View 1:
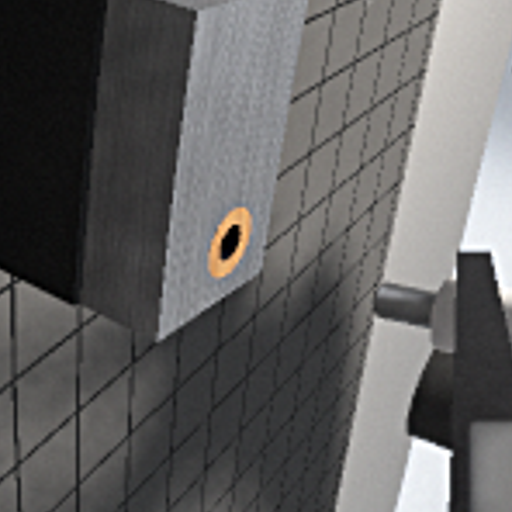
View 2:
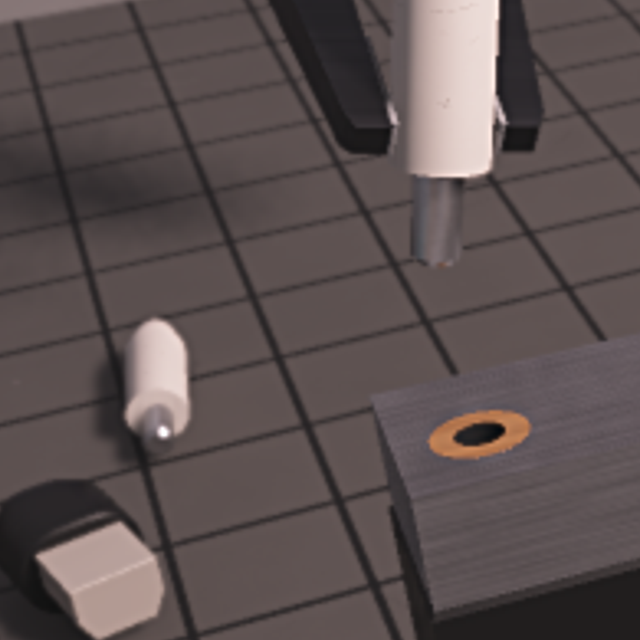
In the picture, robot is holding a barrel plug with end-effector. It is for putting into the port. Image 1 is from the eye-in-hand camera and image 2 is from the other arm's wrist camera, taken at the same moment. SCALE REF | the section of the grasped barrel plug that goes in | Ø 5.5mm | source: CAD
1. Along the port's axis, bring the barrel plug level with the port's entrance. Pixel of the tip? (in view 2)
(472, 454)

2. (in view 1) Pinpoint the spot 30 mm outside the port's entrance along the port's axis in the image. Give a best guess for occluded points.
(404, 316)

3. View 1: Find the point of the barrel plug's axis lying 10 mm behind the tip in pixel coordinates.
(439, 312)

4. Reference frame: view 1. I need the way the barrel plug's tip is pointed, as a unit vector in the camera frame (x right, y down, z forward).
[-0.91, -0.20, 0.38]

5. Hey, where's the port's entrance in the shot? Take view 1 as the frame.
(230, 242)

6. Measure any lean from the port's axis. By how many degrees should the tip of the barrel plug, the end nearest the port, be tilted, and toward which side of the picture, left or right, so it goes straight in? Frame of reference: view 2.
12° to the right

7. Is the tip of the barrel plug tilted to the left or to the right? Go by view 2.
The tip is tilted to the left.

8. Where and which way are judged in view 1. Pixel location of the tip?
(378, 298)

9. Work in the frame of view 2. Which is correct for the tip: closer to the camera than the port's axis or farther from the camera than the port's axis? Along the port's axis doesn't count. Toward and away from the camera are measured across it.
closer

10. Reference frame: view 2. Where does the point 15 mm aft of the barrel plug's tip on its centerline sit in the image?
(441, 127)

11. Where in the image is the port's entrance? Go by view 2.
(479, 434)

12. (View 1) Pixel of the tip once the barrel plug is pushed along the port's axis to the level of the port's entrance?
(245, 242)

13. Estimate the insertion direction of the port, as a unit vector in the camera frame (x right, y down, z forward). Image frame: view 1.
[-0.89, -0.37, 0.25]

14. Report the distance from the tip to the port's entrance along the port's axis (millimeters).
23.8

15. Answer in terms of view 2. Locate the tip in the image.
(435, 261)

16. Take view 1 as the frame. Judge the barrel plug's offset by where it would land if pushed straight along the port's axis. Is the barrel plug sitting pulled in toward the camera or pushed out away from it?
Pushed out away from the camera, 4.9 mm.
